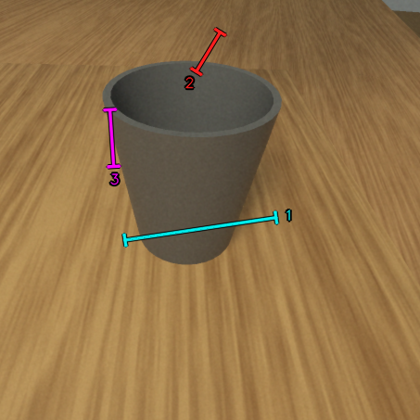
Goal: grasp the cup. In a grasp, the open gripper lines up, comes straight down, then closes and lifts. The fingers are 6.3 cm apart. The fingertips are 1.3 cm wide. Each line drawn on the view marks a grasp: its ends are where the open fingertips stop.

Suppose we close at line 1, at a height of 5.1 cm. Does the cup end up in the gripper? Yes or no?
No
